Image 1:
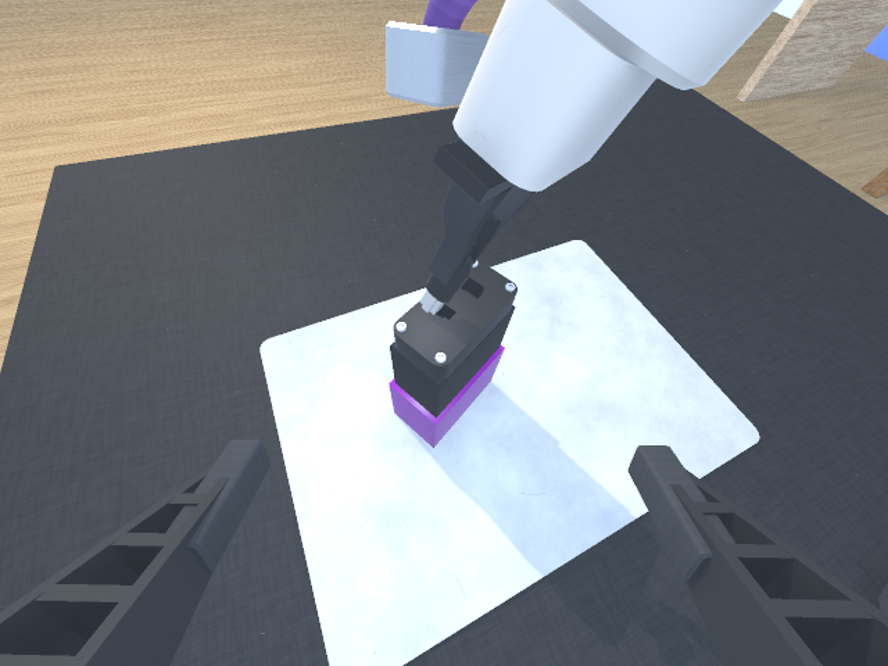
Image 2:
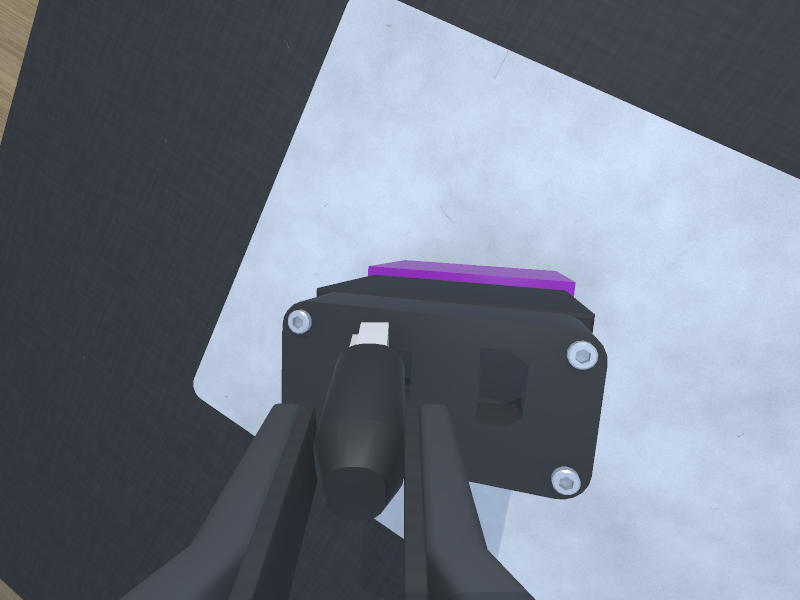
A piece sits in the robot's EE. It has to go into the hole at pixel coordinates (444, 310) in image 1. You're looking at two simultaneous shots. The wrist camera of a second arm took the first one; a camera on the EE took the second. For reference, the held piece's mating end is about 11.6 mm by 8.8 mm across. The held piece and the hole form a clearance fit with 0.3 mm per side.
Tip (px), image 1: [429, 306]

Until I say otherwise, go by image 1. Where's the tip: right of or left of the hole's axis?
Left

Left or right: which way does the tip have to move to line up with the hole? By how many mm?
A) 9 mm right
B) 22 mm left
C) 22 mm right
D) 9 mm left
A

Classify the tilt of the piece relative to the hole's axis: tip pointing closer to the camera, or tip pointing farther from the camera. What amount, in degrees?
Closer, 3°

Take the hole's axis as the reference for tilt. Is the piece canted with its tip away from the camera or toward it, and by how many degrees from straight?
Tip toward the camera, 3°
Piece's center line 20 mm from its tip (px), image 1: [443, 285]
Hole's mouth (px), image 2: [396, 373]
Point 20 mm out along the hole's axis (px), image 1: [447, 289]
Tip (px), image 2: [375, 343]
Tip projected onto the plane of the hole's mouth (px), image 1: [429, 308]
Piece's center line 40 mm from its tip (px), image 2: [358, 470]

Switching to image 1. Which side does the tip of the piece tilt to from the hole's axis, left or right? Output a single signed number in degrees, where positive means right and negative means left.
-20

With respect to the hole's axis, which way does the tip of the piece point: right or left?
Left

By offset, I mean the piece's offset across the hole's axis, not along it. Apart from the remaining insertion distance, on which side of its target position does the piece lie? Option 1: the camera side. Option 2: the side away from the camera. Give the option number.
2

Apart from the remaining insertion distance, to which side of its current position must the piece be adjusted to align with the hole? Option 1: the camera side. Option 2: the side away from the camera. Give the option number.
1
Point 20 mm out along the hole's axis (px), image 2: [370, 404]
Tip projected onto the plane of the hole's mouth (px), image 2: [378, 341]

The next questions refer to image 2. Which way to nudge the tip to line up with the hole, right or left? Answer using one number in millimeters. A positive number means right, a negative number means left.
5

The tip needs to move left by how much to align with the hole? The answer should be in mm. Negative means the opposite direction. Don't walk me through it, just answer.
-5

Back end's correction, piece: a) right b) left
b

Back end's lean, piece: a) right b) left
a
